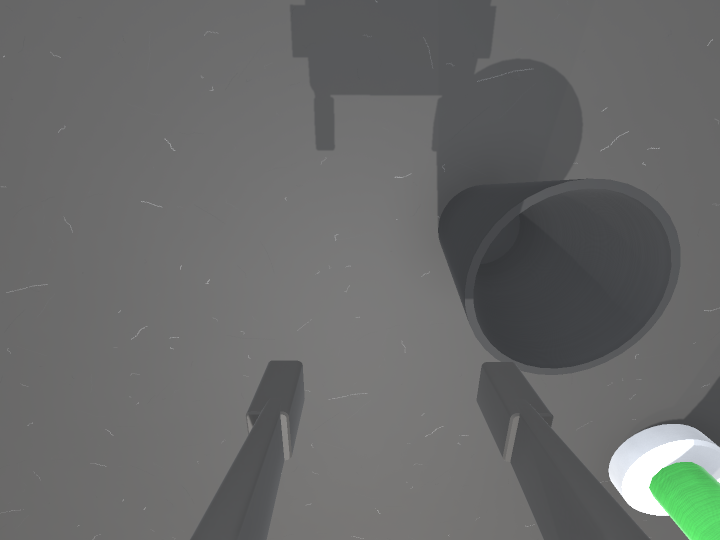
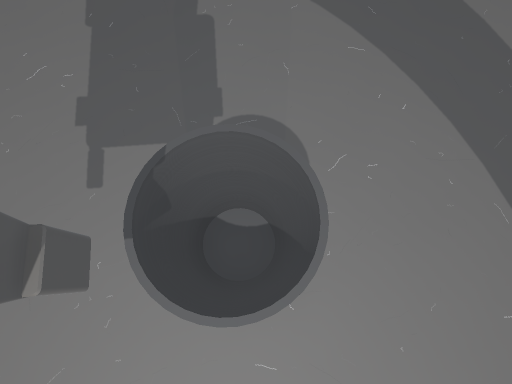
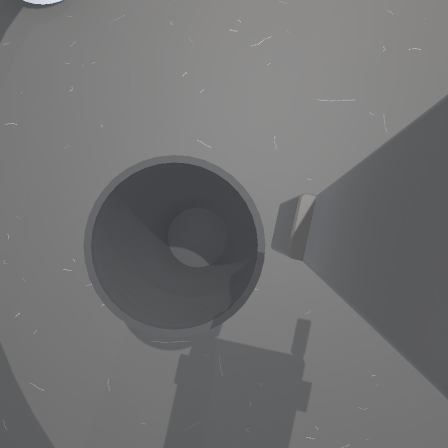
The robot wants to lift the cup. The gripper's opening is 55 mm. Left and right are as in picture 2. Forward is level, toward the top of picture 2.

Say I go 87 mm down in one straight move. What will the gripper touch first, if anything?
The cup
